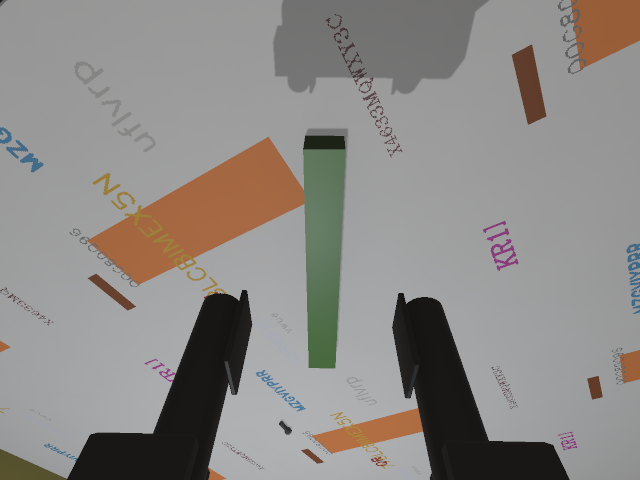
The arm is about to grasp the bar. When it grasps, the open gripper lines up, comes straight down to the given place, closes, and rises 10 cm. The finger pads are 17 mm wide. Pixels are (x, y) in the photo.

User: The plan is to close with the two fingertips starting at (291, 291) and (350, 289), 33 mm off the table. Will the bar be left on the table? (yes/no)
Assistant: yes
